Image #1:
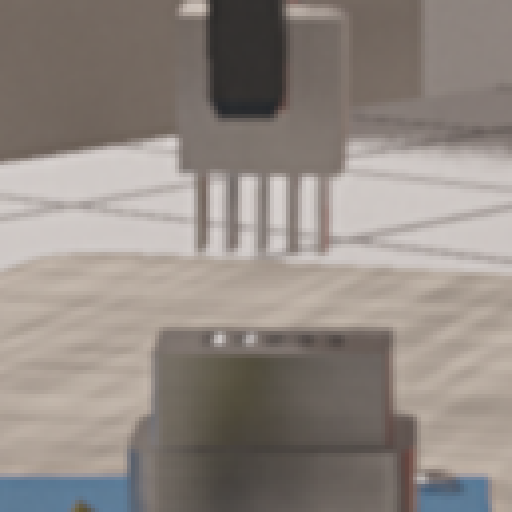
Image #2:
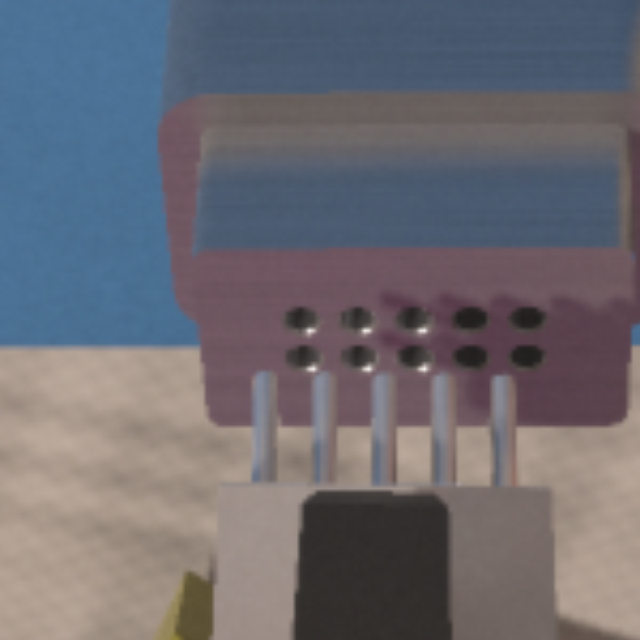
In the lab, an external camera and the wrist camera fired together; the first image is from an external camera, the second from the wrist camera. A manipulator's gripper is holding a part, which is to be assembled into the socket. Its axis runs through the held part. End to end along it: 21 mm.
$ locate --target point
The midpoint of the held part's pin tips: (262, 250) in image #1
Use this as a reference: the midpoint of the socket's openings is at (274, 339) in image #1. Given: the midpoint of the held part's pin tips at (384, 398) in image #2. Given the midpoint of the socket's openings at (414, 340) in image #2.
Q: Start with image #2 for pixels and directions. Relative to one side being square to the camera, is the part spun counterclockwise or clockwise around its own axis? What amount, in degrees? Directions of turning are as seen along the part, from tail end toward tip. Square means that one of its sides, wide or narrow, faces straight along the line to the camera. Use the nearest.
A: 1° clockwise
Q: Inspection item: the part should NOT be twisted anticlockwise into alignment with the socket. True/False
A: False
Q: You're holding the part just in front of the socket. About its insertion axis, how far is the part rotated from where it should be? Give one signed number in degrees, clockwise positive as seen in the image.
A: +3°
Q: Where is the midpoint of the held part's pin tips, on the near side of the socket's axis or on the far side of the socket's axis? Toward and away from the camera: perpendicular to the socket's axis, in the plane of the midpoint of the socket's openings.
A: Near side
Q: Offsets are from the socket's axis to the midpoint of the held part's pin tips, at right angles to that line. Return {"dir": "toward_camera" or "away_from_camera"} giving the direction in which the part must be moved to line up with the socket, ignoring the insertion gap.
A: {"dir": "away_from_camera"}
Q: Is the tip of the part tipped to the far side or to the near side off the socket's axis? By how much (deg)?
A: 2° to the near side
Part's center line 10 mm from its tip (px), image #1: (262, 133)
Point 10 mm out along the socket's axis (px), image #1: (273, 221)
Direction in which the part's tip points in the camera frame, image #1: [-0.02, 0.98, 0.19]
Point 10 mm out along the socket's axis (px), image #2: (411, 510)
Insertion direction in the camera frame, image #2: [0.03, -0.76, 0.65]
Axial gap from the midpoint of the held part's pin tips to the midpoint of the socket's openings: 6.9 mm
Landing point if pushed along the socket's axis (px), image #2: (387, 282)
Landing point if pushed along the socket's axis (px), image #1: (262, 331)
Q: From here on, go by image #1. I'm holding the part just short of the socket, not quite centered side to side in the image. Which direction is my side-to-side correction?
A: Rightward.
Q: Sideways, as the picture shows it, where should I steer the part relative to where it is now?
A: Further right
